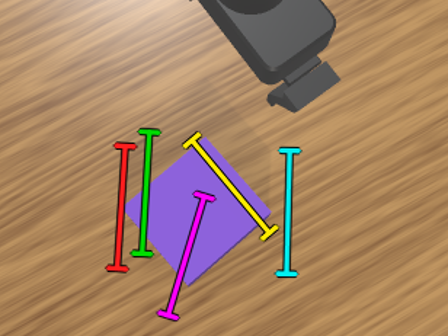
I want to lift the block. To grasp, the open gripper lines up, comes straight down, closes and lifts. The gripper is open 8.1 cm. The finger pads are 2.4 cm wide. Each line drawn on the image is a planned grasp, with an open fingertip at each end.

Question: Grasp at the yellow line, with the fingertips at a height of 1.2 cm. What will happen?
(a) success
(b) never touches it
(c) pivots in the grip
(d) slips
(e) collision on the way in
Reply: a
